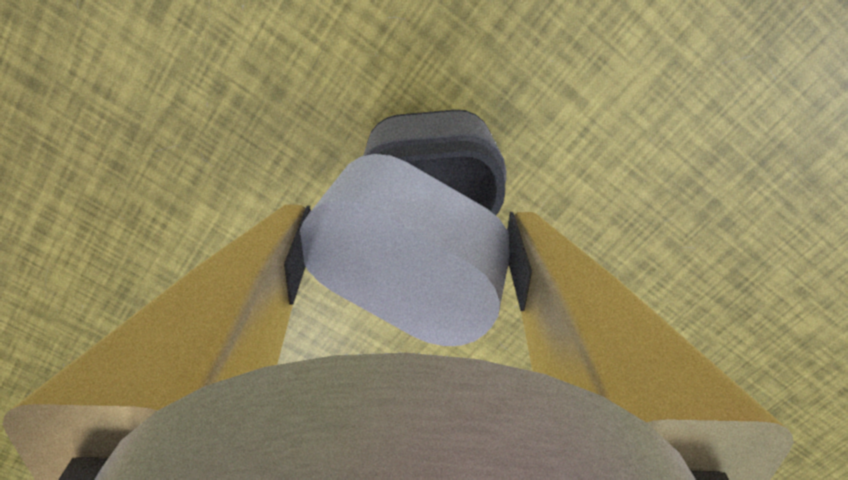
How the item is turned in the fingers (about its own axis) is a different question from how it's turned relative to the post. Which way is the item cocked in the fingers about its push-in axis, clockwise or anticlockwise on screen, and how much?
clockwise, 24°
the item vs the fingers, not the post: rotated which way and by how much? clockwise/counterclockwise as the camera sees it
clockwise, 24°
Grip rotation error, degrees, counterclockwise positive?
-24°
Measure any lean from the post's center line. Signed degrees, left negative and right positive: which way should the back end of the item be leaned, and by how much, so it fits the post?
+16°
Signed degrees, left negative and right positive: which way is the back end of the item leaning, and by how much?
-16°
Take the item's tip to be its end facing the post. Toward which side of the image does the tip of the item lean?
Right
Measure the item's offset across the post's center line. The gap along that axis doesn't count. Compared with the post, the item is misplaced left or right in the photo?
Left
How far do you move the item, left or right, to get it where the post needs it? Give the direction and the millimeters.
4.3 mm right
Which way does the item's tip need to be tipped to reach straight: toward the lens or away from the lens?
Away from the lens, by 10°.
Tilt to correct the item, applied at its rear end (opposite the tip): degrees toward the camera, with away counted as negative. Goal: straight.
10°
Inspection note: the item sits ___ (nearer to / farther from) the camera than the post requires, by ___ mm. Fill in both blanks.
Nearer to, 4.0 mm
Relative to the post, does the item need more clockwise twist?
No.
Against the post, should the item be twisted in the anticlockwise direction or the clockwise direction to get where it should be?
anticlockwise
